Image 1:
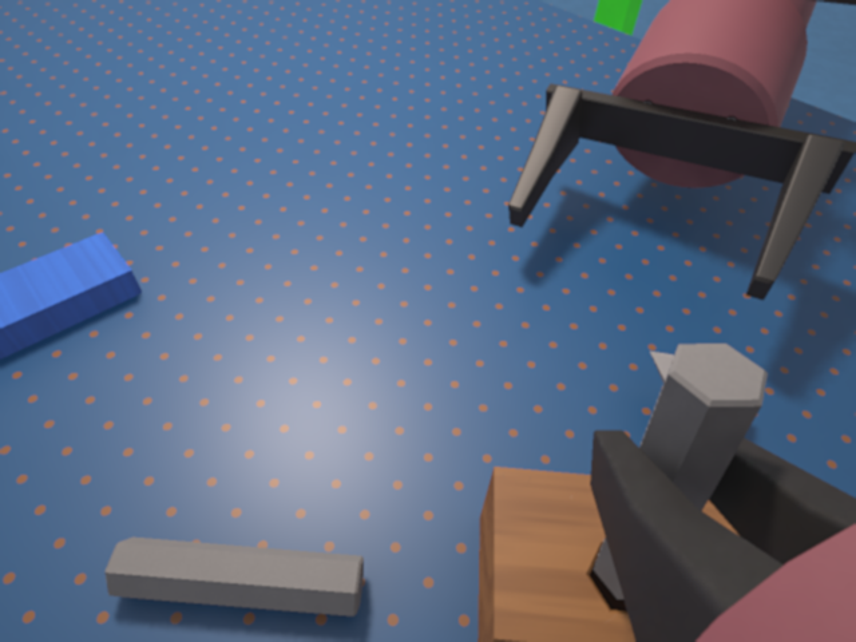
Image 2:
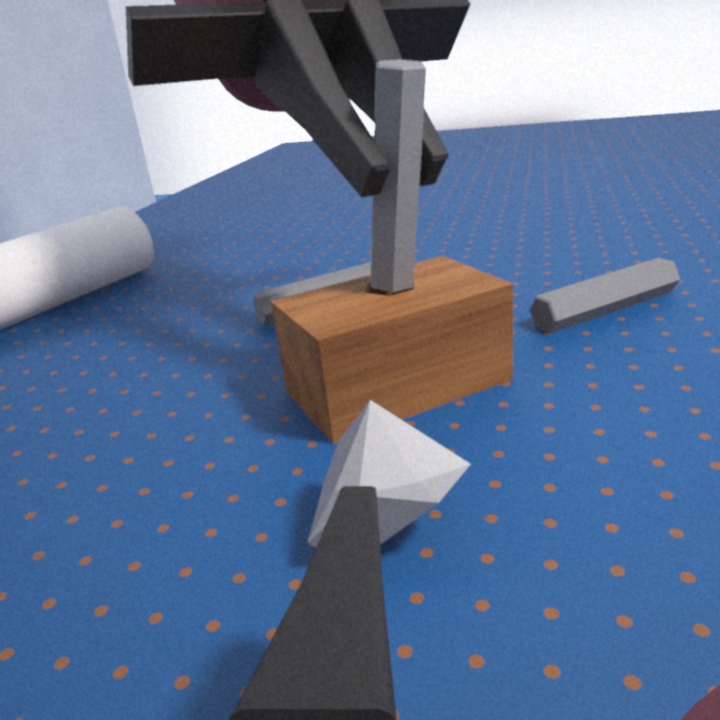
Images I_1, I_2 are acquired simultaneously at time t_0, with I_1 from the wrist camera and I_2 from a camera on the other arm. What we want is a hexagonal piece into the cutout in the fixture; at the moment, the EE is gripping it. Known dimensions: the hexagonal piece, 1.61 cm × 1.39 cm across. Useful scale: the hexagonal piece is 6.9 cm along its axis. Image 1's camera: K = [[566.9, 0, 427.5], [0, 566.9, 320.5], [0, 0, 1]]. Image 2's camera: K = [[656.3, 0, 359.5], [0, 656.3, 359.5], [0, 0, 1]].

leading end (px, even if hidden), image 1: (626, 570)
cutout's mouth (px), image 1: (625, 577)
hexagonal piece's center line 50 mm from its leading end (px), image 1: (685, 442)
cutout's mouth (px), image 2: (389, 286)
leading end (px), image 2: (391, 283)
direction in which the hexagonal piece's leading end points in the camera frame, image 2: [-0.02, 0.85, 0.53]
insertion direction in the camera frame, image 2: [0.10, 0.89, 0.43]
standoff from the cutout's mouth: 1.3 mm
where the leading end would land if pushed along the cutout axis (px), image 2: (391, 287)
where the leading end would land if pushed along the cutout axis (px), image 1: (624, 572)
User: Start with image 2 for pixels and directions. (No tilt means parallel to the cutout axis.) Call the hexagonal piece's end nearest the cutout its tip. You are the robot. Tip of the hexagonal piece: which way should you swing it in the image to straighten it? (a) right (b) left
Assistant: a
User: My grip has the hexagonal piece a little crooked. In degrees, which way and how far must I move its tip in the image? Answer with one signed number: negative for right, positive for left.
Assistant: -7°
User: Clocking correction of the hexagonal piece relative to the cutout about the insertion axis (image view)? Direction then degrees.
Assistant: CW 4 deg
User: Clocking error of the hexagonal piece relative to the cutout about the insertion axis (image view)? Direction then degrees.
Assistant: CCW 4 deg
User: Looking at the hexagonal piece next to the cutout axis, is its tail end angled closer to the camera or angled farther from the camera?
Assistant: closer
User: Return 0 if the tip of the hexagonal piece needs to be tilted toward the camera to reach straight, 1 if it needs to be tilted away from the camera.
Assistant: 0
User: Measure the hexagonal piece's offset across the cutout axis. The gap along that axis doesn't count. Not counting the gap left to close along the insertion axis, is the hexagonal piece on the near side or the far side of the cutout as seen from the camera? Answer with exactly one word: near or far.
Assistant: near
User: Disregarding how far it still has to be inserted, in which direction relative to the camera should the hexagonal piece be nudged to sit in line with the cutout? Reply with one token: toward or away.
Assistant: away
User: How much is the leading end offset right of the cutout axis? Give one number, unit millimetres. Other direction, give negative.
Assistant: 0.5
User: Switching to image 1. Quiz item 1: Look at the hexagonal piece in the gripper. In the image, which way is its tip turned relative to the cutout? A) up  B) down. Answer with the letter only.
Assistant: B
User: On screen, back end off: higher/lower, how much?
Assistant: Higher, 8°
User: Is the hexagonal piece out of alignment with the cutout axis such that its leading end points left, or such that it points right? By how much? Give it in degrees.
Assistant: right, 3°
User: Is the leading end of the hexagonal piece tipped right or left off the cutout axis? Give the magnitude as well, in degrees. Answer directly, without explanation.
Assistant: right, 3°
